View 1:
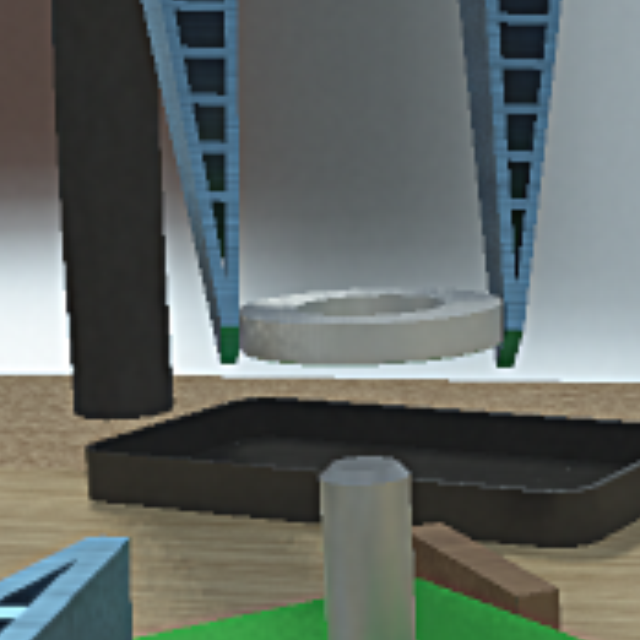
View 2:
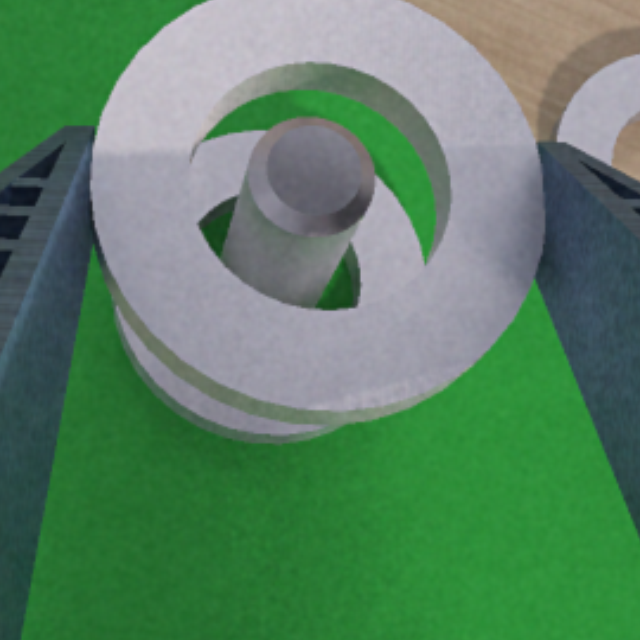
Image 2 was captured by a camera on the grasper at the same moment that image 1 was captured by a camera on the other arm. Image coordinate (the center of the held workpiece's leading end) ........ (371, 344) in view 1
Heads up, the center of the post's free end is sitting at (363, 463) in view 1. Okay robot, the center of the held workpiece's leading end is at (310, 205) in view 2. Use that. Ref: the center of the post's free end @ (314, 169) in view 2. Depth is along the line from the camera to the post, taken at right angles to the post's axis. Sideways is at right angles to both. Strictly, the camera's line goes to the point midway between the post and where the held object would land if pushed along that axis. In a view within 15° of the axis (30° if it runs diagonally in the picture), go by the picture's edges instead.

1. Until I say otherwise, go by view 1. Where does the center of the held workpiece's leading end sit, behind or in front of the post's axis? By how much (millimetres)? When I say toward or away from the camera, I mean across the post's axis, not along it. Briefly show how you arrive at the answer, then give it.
View 1: leading end at (371, 344), post at (363, 463)
View 2: leading end at (310, 205), post at (314, 169)
Let g be the gap along the axis, d the offset away from view 1's camera, and s the offset to the right in view 1
s ≈ 2.3 mm
In view 1 it looks 20.5 mm out along the axis: 0.98 g + 0.21 d = 20.5
In view 2 it looks -3.5 mm out along the axis: 0.39 g - 0.88 d - 0.25 s = -3.5
Solving: g = 18.5 mm, d = 11.5 mm
=> behind, 11.5 mm

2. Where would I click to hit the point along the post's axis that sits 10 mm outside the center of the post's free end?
(361, 405)

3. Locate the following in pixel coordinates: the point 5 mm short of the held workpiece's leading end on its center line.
(370, 315)

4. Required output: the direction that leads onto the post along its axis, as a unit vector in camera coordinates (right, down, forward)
[0.03, 0.97, 0.23]

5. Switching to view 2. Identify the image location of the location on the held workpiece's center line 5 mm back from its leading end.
(317, 188)

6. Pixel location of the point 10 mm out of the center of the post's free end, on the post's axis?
(327, 137)

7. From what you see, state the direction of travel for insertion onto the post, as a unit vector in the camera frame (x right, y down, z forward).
[-0.08, 0.41, 0.91]

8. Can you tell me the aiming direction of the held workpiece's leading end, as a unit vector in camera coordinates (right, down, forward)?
[-0.08, 0.41, 0.91]

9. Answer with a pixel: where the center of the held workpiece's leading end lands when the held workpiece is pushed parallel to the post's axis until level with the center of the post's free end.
(286, 260)

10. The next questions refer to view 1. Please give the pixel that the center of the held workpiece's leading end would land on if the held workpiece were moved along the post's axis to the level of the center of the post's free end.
(376, 449)
